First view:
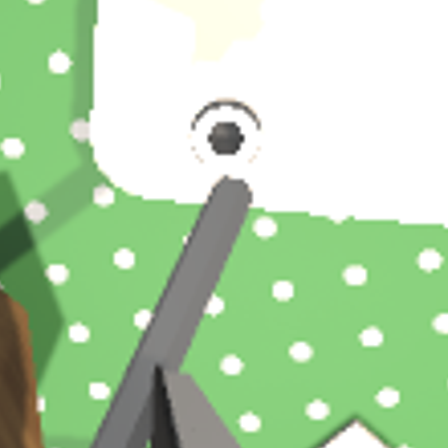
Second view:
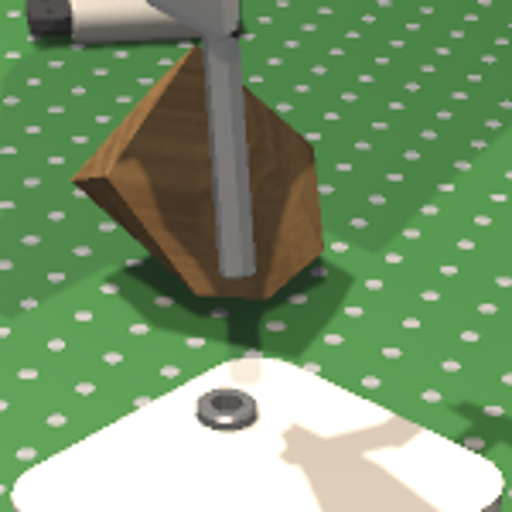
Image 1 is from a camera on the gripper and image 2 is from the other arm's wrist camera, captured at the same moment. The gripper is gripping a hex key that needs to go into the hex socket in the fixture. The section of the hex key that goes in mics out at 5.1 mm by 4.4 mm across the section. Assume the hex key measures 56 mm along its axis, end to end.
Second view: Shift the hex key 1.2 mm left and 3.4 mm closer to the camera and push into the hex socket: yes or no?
No. That move goes the wrong way. Swing the hex key's tail end 5° right and 23° closer to the camera, pivoting on its tip. Shift the hex key 1.2 mm left and 3.4 mm farther from the camera. Then slide it straight in.
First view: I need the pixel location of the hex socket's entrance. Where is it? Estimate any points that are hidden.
(225, 138)
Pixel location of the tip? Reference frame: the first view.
(234, 189)
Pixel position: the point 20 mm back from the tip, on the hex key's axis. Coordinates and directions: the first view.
(177, 315)
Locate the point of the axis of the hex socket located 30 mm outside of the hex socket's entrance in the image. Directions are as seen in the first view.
(213, 243)
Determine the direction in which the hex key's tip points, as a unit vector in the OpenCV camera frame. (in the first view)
[0.39, -0.68, 0.62]
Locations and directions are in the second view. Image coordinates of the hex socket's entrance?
(226, 402)
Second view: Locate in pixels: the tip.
(237, 276)
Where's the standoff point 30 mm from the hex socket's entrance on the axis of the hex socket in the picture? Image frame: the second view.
(230, 213)
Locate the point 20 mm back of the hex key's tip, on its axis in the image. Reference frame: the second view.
(226, 124)
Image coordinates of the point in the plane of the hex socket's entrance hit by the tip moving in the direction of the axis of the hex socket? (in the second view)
(234, 415)
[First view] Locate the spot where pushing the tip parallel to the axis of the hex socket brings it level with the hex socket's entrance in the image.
(241, 117)
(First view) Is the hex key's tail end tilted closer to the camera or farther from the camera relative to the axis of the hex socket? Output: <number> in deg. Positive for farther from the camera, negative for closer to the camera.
20
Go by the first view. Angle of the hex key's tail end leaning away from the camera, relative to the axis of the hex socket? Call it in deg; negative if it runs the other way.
20
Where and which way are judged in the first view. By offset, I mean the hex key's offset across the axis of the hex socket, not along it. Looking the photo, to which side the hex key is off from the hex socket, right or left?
Right
